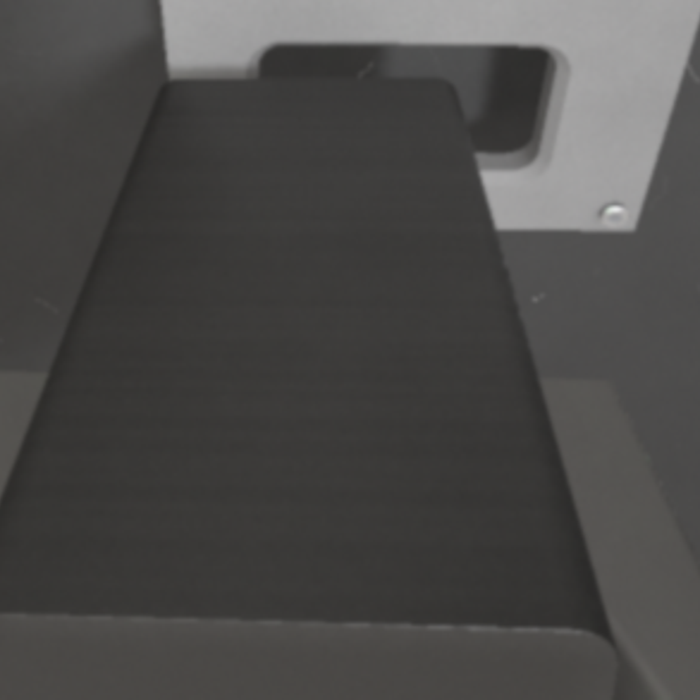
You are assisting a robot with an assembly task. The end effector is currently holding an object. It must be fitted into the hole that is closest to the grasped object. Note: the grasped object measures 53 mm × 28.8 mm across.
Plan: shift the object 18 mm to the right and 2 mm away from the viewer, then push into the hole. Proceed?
No. Tilt the object's rear end 9 degrees away from the viewer, pivoting on its leading end. Then make that move, and slide it straight in.
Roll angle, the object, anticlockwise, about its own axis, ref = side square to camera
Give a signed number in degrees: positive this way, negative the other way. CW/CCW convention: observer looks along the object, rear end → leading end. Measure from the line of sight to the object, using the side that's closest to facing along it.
3
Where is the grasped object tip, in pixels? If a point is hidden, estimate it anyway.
(307, 147)
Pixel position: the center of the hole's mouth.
(403, 117)
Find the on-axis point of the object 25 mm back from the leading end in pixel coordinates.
(303, 242)
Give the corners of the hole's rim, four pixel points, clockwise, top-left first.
(256, 49), (564, 53), (537, 178), (260, 175)
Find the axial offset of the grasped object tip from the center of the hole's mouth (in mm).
9
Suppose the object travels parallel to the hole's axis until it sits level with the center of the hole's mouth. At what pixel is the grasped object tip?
(307, 114)
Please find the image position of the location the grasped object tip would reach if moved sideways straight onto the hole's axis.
(408, 150)
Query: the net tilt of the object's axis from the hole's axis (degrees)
9
